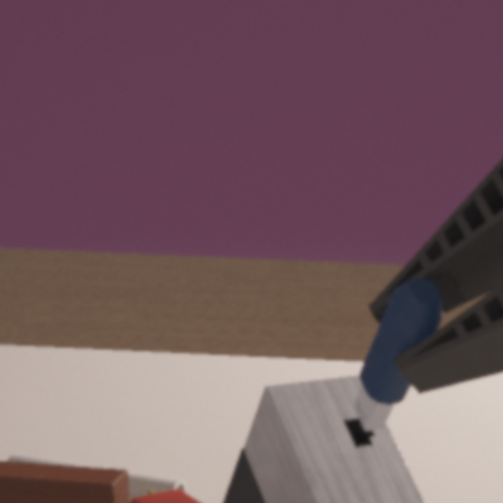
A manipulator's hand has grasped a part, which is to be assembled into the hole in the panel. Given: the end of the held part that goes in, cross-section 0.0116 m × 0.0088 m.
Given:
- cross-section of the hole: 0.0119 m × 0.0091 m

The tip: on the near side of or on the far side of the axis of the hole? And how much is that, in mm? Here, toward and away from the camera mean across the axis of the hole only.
near side, 1.2 mm
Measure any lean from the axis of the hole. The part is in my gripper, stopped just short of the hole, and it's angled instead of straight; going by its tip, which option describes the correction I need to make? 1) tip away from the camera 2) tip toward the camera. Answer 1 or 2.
1
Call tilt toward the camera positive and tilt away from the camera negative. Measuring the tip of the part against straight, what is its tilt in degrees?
+3°
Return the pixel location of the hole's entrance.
x=358, y=432
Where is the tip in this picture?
x=367, y=416
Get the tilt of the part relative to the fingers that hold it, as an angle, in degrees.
46°
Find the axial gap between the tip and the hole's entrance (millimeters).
10.2 mm
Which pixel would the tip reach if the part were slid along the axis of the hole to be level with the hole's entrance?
x=359, y=435
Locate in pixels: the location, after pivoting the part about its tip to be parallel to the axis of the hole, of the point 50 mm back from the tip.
x=416, y=311
